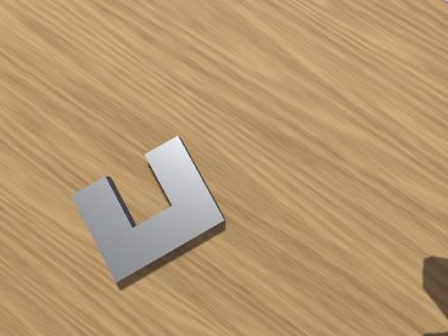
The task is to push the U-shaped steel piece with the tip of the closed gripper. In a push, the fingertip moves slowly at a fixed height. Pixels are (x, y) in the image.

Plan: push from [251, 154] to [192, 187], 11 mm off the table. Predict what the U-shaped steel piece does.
It slides along with almost no turn.
